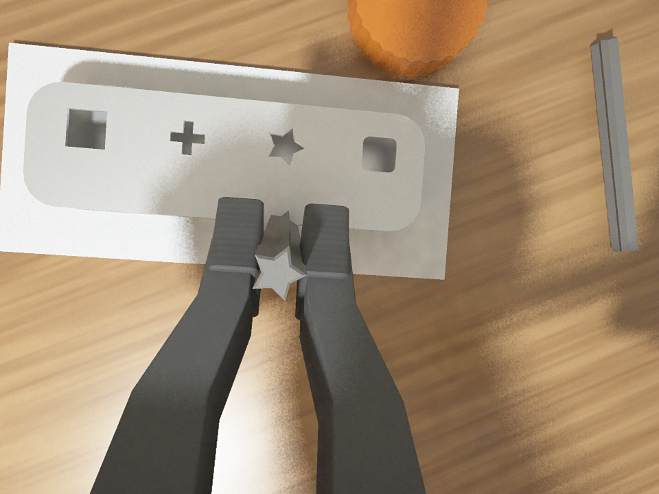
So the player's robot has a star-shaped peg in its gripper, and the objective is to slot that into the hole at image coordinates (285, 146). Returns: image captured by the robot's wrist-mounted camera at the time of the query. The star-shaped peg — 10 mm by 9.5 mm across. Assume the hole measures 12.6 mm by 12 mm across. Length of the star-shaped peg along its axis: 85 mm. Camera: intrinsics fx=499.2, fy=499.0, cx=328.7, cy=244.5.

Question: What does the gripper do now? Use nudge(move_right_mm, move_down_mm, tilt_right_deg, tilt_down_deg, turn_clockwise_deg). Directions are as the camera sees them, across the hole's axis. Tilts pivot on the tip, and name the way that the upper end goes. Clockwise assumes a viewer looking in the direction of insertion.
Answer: nudge(0.9, -26.9, 1, -7, 0)
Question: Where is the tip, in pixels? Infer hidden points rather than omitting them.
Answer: x=282, y=224
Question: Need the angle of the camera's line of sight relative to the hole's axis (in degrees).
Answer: 10°
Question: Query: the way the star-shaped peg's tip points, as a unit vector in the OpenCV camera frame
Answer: [-0.08, -0.14, 0.99]
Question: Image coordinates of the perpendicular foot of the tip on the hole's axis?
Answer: x=285, y=146
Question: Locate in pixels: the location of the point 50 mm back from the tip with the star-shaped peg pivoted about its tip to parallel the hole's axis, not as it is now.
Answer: x=283, y=220
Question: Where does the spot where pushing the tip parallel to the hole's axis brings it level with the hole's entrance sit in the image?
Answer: x=282, y=224
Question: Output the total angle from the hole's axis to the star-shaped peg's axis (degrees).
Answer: 7°
